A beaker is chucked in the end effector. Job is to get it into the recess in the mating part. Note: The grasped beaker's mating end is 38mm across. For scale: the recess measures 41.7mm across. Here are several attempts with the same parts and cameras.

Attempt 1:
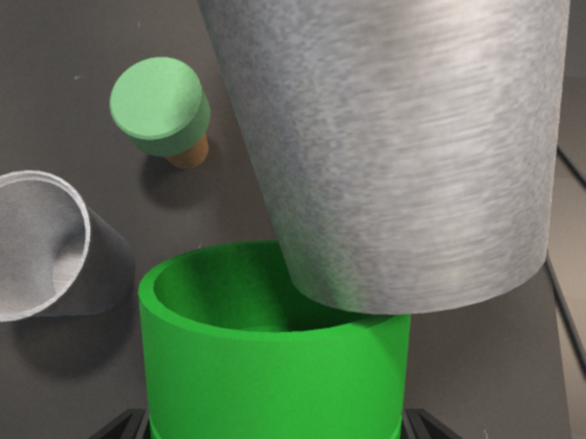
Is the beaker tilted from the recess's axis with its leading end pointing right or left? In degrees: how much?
right, 12°
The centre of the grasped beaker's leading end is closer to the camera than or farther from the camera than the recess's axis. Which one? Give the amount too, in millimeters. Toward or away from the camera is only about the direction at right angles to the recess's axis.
closer, 2.1 mm
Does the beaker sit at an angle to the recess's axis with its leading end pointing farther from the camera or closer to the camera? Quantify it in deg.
farther, 5°
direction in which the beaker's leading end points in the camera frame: [0.22, 0.93, 0.30]

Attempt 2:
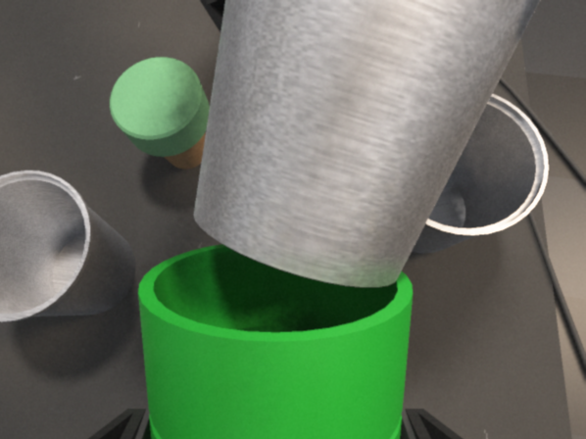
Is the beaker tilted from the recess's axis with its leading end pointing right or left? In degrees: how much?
left, 16°
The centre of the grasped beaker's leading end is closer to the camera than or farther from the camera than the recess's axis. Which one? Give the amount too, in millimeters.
farther, 4.3 mm
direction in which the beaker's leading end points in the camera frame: [-0.28, 0.93, 0.25]

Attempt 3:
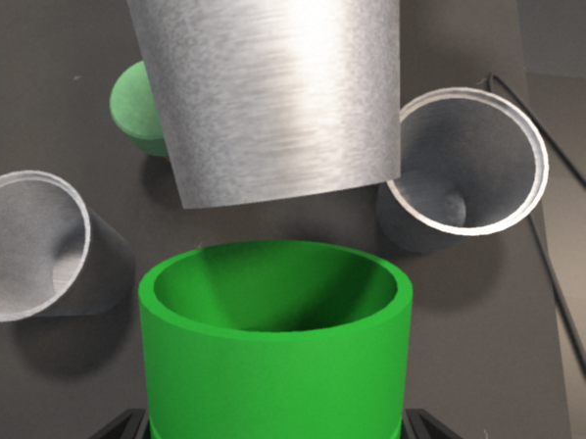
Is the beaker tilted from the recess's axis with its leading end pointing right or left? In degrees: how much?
right, 8°
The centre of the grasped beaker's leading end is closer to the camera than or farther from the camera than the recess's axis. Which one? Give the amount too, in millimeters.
farther, 4.6 mm
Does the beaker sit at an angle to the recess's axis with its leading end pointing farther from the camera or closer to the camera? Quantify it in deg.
closer, 7°
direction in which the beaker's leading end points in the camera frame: [0.14, 0.98, 0.13]

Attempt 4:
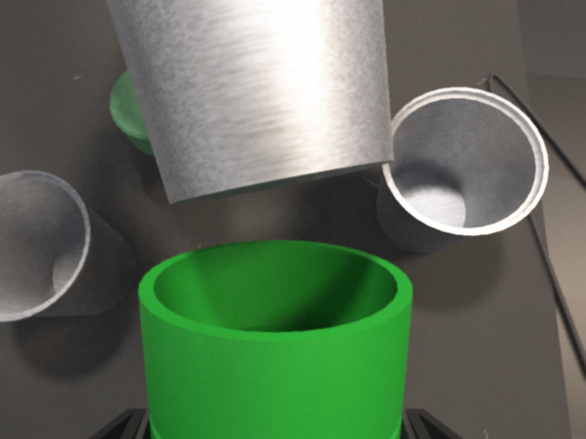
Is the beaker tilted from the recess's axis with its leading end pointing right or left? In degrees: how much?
right, 11°
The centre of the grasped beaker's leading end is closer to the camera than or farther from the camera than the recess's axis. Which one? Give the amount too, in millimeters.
farther, 2.2 mm
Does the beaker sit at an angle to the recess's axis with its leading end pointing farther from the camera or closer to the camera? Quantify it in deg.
closer, 10°
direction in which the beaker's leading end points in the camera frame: [0.19, 0.98, 0.08]

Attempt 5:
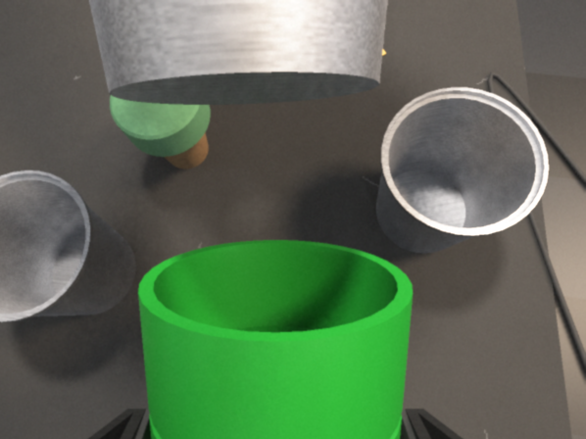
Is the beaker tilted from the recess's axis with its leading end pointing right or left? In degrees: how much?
right, 2°
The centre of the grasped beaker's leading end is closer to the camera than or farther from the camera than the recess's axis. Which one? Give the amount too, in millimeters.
closer, 4.7 mm
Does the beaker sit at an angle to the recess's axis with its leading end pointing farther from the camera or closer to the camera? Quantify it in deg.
closer, 2°
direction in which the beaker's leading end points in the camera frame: [0.04, 0.98, 0.22]

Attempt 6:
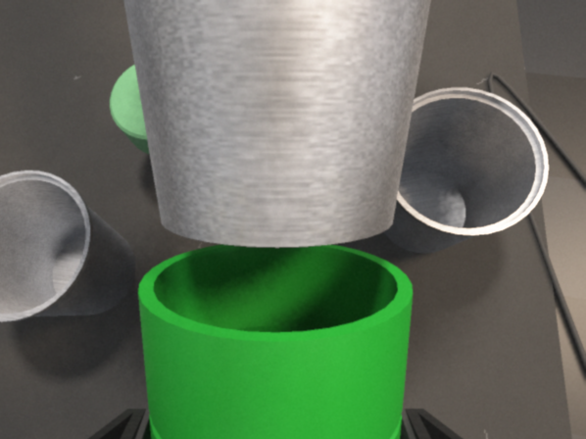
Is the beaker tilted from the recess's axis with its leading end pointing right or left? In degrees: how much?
0°
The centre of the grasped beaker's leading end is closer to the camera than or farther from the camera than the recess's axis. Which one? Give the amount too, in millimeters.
closer, 0.2 mm
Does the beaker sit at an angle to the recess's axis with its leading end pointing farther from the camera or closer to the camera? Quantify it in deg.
0°
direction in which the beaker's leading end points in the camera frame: [0.00, 0.97, 0.26]
